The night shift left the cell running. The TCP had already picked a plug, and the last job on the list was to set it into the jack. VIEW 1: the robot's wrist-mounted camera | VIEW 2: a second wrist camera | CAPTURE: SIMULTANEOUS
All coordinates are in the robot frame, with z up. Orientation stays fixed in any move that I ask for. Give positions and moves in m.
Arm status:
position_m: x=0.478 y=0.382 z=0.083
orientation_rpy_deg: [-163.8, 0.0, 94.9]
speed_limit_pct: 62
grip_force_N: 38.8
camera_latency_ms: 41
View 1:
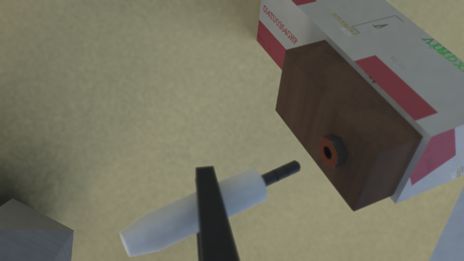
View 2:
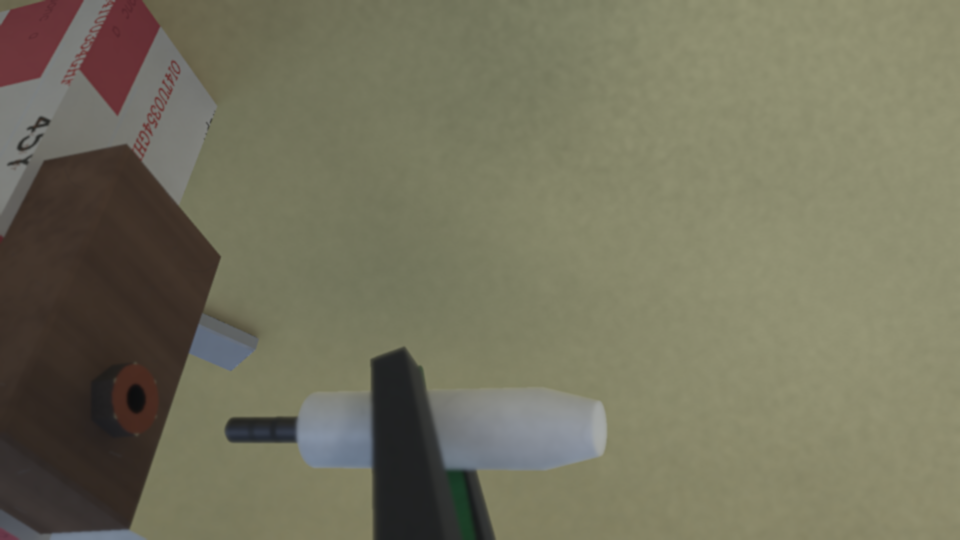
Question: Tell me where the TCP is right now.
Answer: x=0.478 y=0.382 z=0.083
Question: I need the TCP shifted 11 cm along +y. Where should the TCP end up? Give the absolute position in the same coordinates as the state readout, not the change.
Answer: x=0.478 y=0.492 z=0.083
